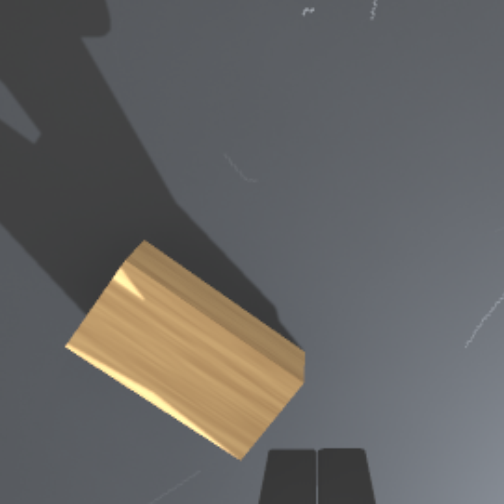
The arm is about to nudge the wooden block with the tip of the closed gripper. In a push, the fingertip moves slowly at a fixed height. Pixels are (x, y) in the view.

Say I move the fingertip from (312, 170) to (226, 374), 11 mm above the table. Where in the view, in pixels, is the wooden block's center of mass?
(192, 349)

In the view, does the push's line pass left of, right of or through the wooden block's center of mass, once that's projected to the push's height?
Right of it

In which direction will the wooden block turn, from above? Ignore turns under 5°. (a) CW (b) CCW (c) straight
a
